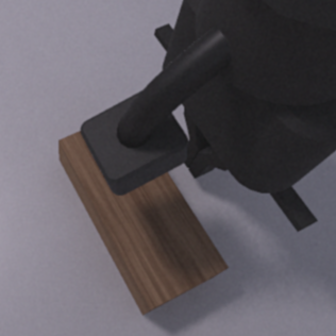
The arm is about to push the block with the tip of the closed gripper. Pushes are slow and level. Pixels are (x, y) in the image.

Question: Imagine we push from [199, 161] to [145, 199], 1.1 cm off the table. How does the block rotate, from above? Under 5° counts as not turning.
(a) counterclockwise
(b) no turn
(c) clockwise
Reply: b
